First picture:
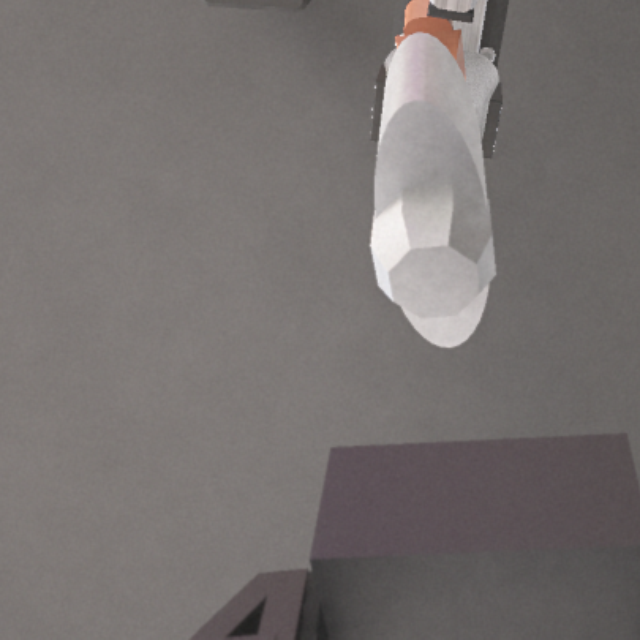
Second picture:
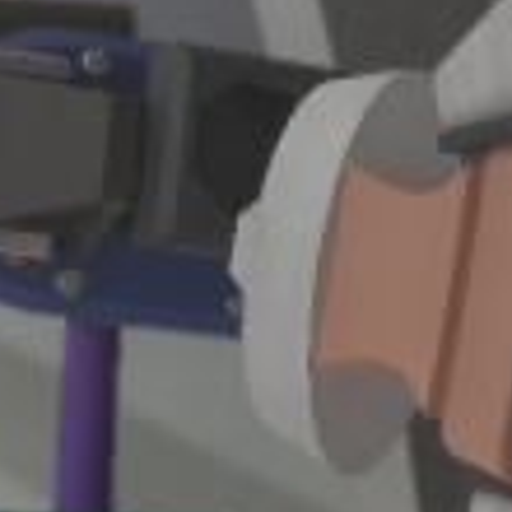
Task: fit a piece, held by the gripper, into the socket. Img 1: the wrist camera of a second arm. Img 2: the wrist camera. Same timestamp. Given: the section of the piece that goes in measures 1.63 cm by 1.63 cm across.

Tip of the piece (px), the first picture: [434, 283]
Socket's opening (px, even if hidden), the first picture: [481, 529]
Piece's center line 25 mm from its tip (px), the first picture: [434, 185]
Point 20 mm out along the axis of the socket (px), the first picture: [479, 409]
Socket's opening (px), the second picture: [262, 148]
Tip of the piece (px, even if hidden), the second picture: [283, 251]
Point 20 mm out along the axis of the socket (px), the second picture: [311, 137]
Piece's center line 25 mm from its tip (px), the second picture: [354, 266]
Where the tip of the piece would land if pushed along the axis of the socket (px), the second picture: [219, 251]
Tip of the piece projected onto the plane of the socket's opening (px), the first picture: [425, 427]
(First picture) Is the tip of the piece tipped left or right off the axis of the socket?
Right
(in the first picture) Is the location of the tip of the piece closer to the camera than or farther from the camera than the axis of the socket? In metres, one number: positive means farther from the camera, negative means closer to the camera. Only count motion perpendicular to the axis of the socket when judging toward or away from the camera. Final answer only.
-0.0153
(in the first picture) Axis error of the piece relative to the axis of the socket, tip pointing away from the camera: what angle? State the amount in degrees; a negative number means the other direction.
4
